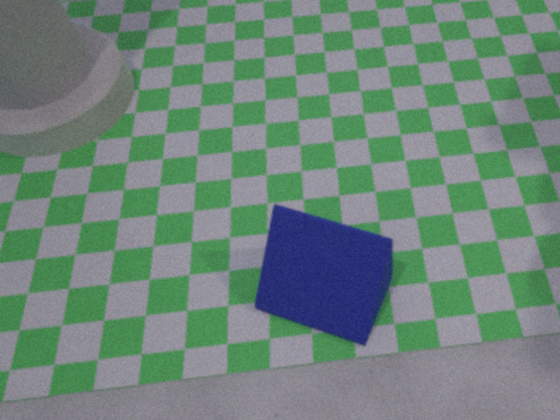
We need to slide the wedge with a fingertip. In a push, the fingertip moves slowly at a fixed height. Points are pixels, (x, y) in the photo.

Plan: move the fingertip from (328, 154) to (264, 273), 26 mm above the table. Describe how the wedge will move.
It slides, and turns counterclockwise by about 55° (seen from above).
